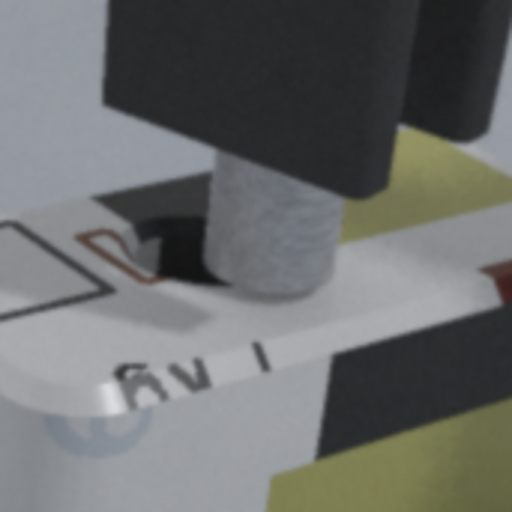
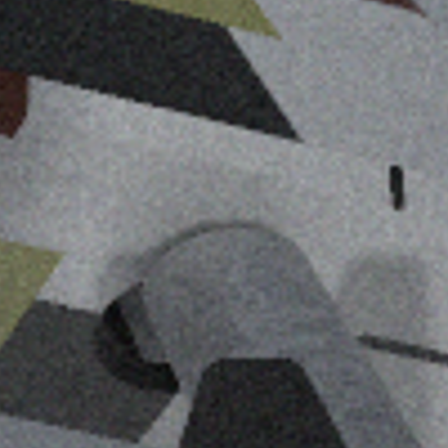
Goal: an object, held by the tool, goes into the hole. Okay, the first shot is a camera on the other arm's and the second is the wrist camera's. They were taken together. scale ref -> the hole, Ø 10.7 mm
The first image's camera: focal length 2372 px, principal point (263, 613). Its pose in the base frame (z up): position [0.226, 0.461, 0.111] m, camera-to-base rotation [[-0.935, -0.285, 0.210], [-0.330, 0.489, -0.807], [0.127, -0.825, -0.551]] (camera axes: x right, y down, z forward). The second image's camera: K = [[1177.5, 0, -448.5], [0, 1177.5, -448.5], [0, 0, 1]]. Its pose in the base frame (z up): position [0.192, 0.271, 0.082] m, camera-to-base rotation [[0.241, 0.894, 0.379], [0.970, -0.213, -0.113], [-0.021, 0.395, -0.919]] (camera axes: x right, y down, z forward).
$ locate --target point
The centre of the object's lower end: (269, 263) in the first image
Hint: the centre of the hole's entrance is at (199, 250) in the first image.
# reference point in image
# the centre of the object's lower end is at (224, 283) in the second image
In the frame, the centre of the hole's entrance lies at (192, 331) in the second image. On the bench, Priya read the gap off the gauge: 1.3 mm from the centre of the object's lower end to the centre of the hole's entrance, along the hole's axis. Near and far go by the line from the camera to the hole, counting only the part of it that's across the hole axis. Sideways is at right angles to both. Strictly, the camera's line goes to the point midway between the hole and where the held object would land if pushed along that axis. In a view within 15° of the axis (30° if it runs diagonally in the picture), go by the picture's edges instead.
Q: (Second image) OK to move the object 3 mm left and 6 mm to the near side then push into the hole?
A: No. That move goes the wrong way. Move the object 3 mm left and 6 mm to the far side. Then guide it straight in.
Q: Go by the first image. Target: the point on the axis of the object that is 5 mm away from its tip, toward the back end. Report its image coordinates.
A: (276, 206)
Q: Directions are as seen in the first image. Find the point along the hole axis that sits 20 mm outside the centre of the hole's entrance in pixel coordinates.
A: (229, 13)
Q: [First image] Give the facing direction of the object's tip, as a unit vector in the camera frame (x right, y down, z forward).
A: [-0.11, 0.82, 0.56]
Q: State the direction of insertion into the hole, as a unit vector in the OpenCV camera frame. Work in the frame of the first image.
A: [-0.13, 0.82, 0.55]
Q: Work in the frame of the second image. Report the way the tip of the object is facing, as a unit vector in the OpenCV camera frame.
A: [0.00, -0.41, 0.91]
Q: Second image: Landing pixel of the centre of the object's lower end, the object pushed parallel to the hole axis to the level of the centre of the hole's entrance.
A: (215, 264)
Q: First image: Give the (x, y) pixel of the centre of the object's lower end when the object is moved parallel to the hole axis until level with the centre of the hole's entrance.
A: (267, 277)
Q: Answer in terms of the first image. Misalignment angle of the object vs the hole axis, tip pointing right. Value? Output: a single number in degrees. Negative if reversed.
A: 1
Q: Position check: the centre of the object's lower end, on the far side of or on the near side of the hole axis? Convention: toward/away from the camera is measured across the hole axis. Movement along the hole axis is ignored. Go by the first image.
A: Near side
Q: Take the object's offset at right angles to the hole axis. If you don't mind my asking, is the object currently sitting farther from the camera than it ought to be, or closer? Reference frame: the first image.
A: closer
